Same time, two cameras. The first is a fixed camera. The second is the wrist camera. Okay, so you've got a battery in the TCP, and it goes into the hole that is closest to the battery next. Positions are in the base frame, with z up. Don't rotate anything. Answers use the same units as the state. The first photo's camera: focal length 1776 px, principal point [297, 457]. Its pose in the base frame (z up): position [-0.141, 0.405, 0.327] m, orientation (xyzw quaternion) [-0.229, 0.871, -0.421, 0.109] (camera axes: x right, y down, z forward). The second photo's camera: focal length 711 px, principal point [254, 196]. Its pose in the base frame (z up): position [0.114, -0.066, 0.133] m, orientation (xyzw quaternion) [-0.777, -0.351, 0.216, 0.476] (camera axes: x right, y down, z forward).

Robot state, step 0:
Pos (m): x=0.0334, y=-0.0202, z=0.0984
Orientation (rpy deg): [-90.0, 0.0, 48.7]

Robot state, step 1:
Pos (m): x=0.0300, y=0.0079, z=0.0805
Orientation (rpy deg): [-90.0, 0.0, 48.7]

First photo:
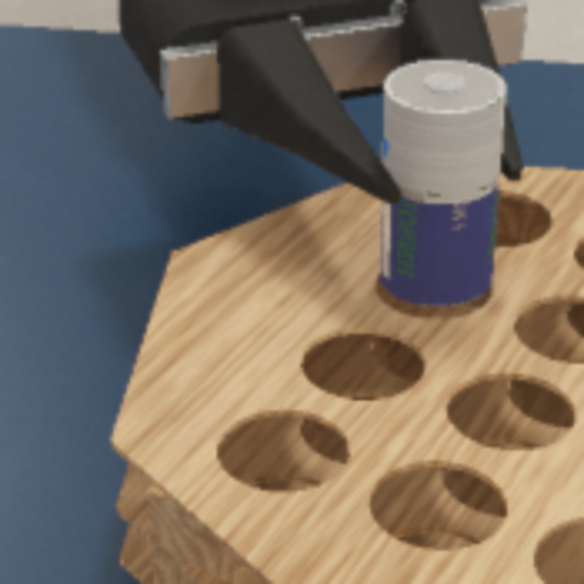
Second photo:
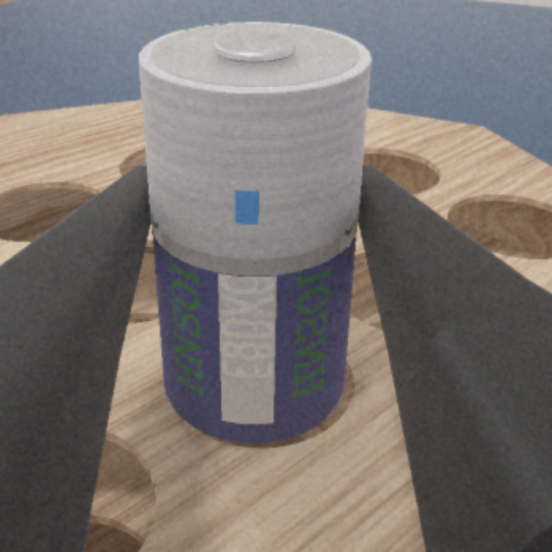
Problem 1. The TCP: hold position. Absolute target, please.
x=0.0300, y=0.0079, z=0.0805
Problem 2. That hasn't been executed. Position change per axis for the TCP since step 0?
x=-0.0034, y=0.0281, z=-0.0179
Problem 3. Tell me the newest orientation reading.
[-90.0, 0.0, 48.7]
